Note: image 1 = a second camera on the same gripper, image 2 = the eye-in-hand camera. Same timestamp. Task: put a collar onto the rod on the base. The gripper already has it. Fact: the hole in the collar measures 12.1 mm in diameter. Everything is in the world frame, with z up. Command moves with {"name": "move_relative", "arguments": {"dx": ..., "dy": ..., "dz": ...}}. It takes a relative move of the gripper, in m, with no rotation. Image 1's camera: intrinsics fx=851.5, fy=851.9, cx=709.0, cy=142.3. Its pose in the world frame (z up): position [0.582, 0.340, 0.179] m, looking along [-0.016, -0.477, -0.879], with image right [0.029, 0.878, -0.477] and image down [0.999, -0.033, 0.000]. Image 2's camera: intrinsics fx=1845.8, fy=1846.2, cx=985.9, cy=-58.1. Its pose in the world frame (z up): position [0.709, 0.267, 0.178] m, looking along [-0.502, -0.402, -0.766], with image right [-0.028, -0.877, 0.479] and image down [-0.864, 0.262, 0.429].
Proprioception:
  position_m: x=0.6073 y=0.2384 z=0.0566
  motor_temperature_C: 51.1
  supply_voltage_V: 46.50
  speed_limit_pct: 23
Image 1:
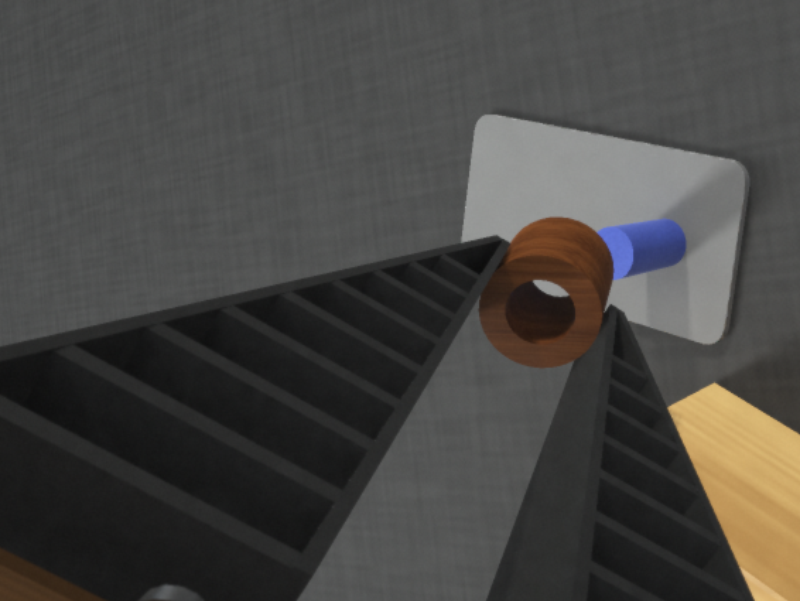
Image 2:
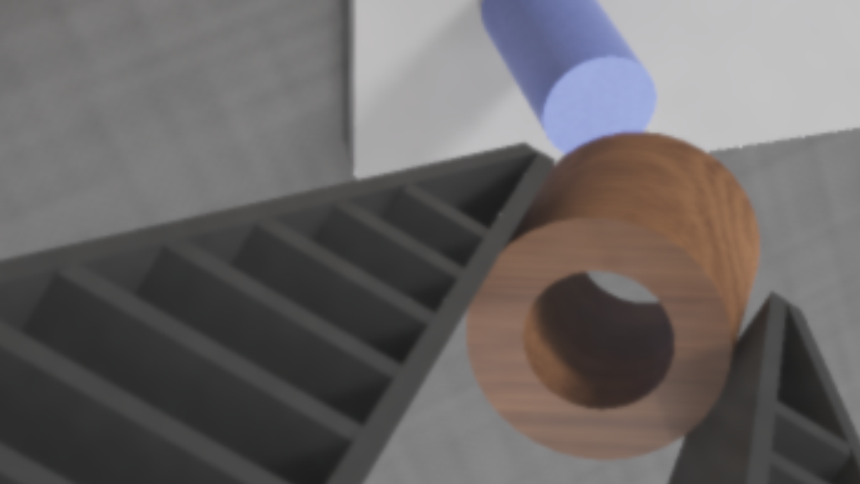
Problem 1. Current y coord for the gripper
0.2384

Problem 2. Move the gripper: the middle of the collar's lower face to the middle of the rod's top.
{"name": "move_relative", "arguments": {"dx": -0.0002, "dy": -0.0034, "dz": -0.0222}}
